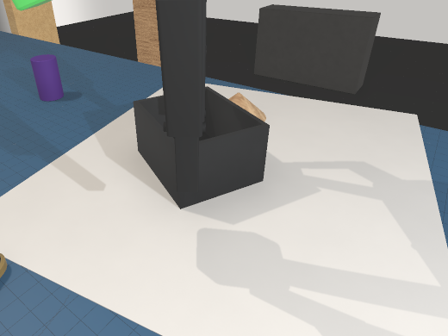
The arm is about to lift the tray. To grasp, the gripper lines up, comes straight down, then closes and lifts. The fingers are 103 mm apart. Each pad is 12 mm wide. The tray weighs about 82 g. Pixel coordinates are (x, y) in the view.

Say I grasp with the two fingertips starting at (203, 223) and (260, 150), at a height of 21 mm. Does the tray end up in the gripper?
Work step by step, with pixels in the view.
Way in: clear.
The fingers overlap it by 33 mm from their tips.
They meet a corner or a slope.
That's too steep for friction to hold.
Answer: No.
